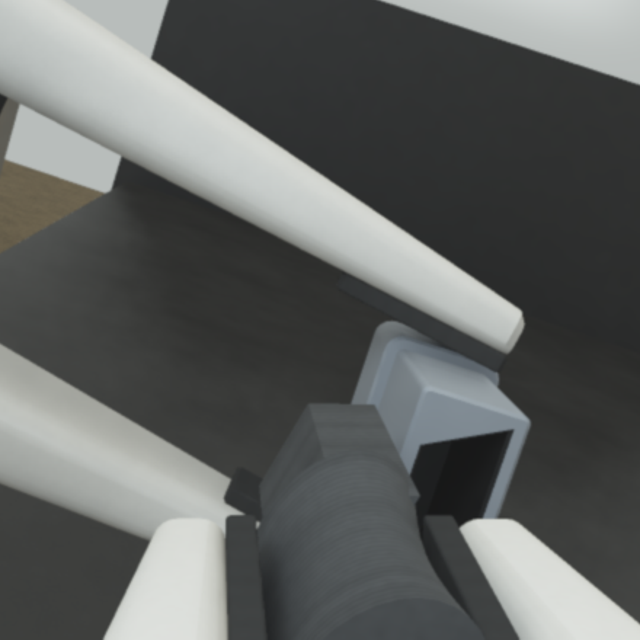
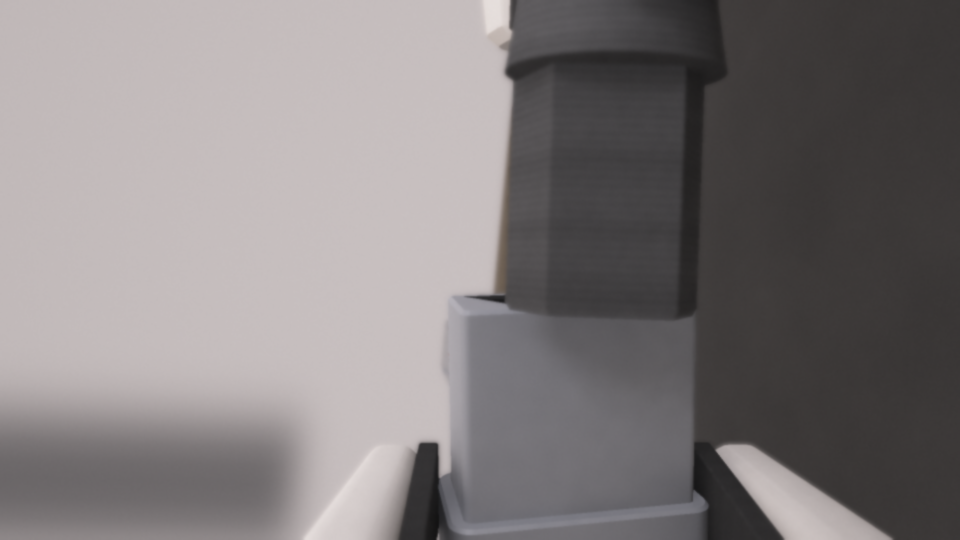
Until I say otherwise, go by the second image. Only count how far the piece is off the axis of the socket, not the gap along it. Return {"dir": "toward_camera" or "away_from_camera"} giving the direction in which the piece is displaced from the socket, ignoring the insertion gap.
{"dir": "toward_camera"}
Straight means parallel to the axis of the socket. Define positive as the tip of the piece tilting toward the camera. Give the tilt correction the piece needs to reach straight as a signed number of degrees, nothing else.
-6
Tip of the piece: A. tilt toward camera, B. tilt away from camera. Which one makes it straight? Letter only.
B
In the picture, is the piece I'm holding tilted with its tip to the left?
Yes
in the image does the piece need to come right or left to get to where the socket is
left
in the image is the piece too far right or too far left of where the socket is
too far right
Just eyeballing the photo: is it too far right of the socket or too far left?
It's too far right.
